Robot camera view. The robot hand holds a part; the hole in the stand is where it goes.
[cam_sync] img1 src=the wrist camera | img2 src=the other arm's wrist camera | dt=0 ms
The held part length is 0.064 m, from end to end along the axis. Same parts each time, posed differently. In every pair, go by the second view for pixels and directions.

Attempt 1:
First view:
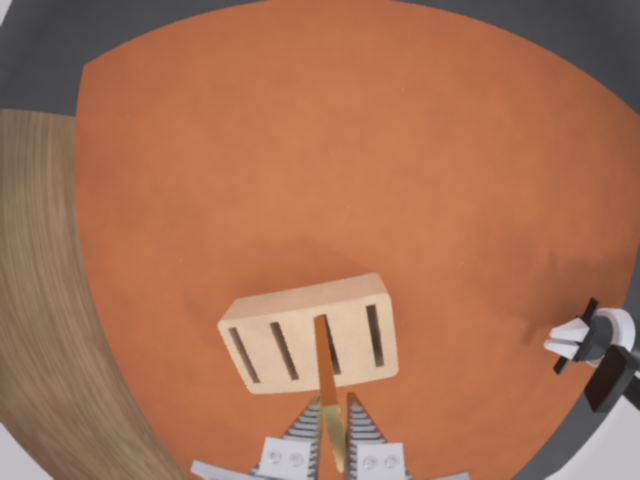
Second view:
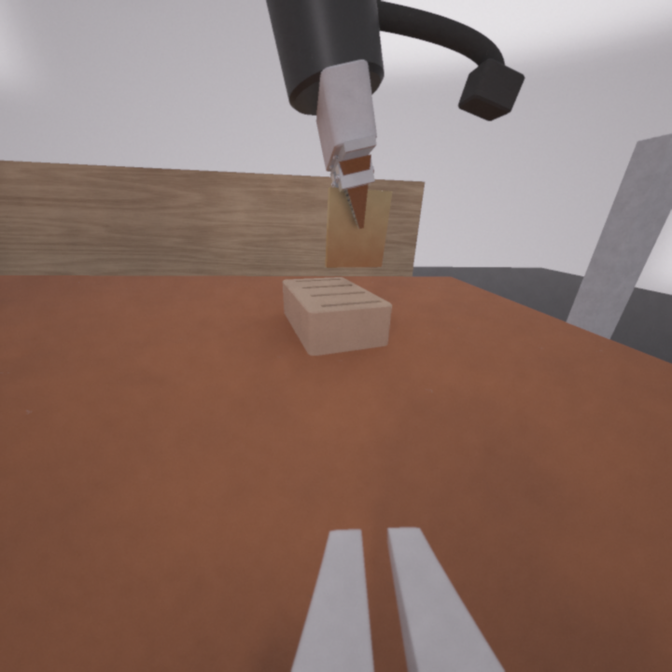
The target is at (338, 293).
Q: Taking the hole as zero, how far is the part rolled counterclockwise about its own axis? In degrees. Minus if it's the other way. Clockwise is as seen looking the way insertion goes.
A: -4
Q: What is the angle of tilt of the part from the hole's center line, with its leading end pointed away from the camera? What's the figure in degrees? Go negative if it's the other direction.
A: 6
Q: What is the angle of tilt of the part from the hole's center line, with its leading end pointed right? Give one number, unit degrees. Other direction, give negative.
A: -2
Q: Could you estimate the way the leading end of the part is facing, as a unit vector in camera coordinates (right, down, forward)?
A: [-0.06, 0.87, 0.49]

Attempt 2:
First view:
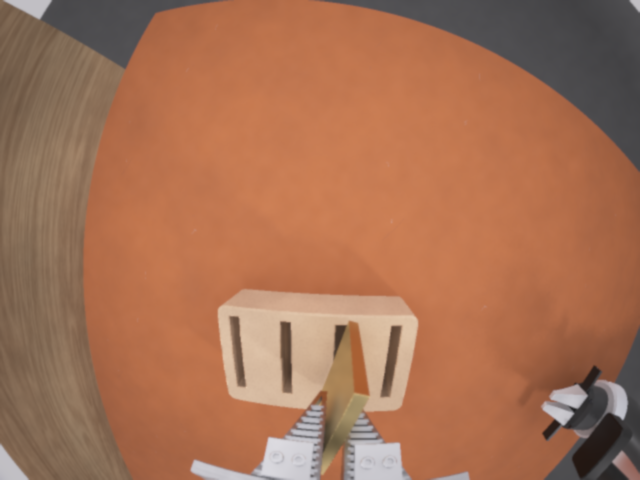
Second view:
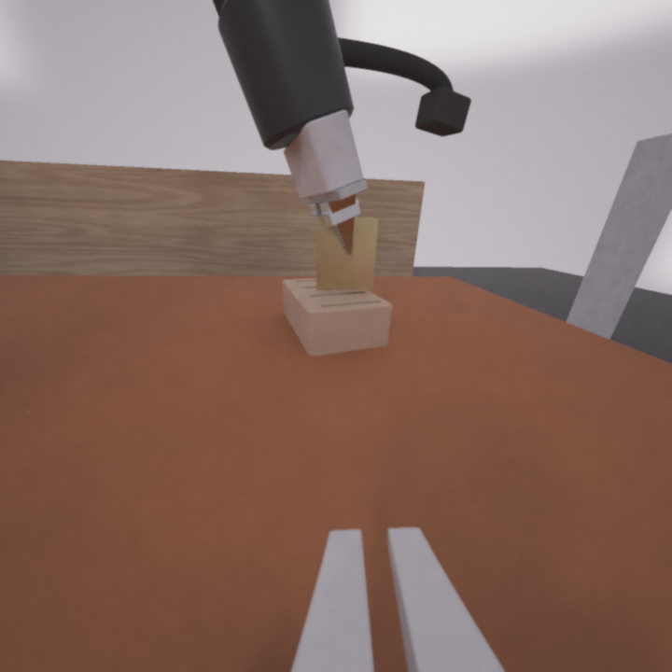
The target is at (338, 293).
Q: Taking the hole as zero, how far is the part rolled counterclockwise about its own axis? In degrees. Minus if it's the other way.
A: -15
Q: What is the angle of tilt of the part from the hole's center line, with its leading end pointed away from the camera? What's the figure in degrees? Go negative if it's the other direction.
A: 0
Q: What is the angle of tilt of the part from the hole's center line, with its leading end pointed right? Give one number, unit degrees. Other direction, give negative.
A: 0
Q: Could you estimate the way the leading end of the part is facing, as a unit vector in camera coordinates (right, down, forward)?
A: [-0.03, 0.91, 0.41]

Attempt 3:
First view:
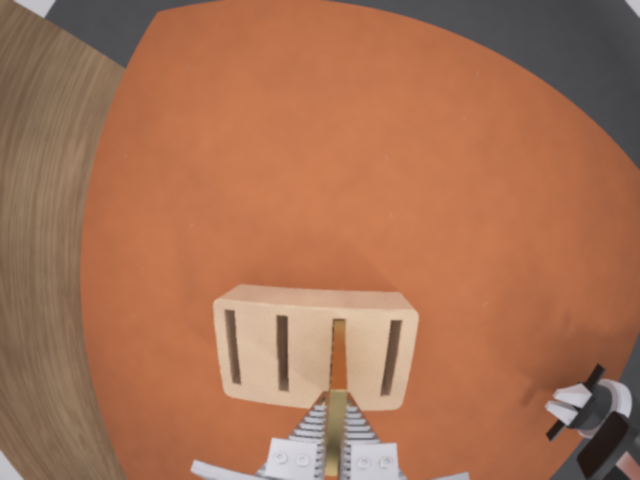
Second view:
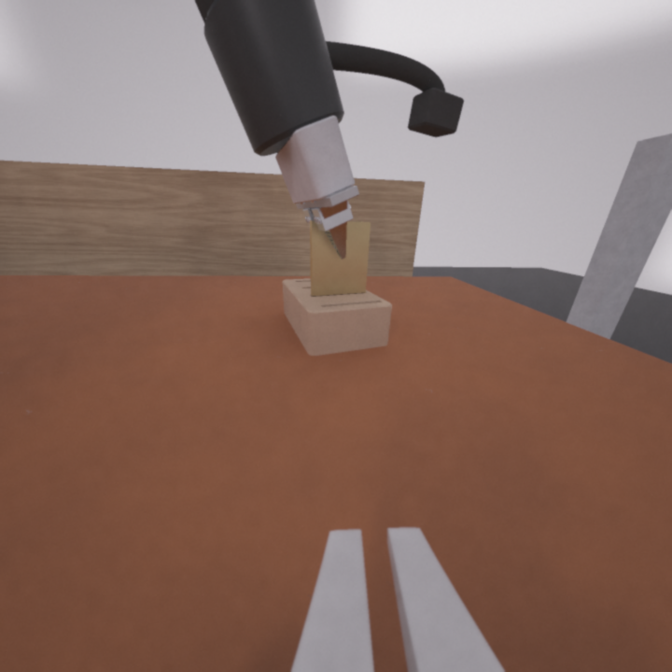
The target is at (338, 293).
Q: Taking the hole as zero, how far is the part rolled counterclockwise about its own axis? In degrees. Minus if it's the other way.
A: 0
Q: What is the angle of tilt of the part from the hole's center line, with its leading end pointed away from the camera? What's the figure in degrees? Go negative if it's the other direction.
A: 0
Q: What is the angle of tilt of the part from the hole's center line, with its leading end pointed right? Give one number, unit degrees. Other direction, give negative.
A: 0
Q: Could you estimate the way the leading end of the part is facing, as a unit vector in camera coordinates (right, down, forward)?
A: [-0.03, 0.91, 0.41]

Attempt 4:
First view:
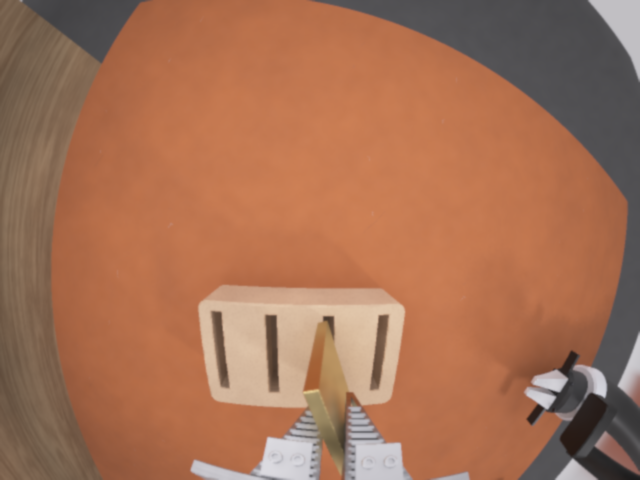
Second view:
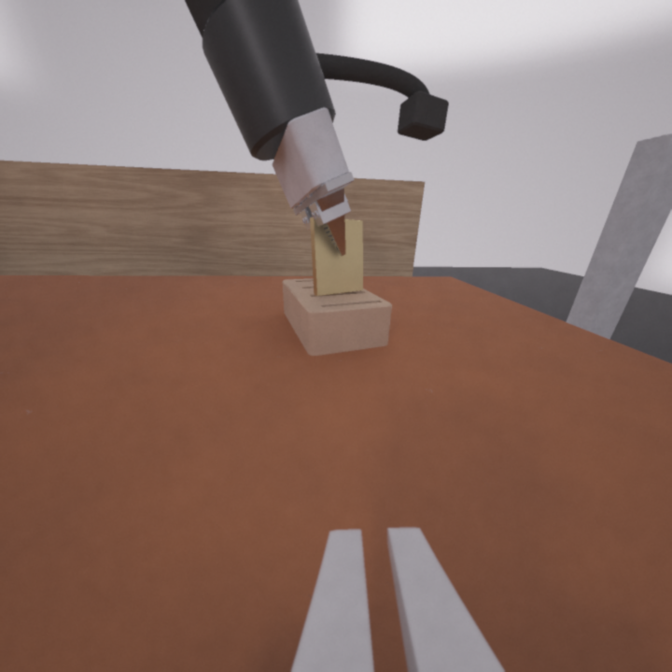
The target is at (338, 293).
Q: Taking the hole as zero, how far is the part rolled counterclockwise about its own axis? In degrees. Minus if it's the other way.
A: 18
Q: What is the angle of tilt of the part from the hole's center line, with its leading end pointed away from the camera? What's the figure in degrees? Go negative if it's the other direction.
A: -7
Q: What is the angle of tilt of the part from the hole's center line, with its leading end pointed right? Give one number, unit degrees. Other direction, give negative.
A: 3
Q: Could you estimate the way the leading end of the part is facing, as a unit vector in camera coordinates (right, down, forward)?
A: [0.03, 0.96, 0.29]

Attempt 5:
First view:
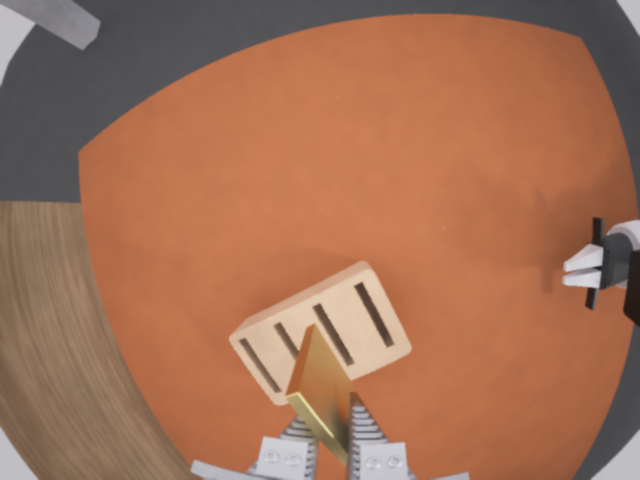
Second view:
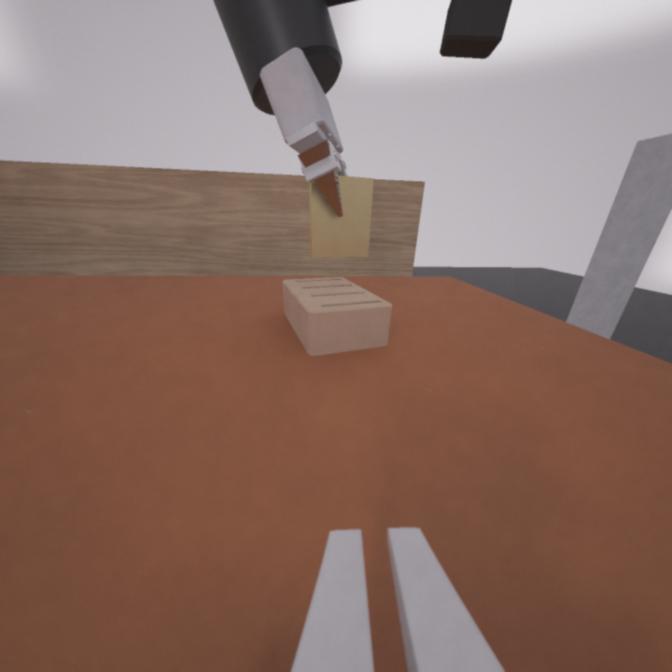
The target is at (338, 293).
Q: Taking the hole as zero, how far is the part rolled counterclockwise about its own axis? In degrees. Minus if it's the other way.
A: 0
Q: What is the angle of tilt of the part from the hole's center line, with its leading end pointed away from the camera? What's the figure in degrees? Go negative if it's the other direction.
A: 0
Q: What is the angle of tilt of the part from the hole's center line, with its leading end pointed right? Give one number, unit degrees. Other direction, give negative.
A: 0
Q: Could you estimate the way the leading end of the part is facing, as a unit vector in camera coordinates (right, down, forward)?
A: [-0.03, 0.91, 0.41]

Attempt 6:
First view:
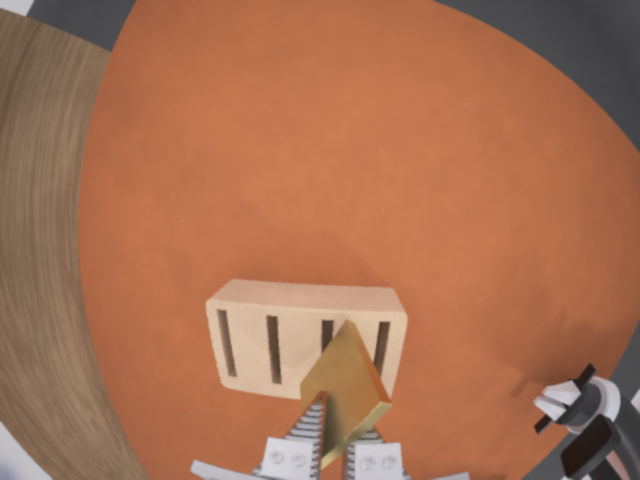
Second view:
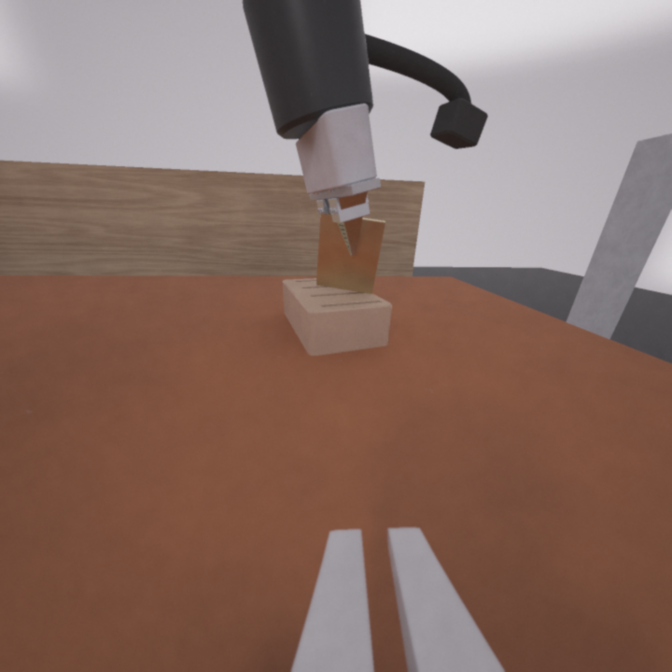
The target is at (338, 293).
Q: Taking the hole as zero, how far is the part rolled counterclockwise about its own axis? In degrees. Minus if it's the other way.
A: -29
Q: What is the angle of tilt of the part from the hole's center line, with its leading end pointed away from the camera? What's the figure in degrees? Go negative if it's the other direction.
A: 9
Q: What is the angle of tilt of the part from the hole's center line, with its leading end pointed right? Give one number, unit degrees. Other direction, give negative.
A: -4
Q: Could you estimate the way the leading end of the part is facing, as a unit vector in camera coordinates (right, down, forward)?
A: [-0.10, 0.83, 0.55]
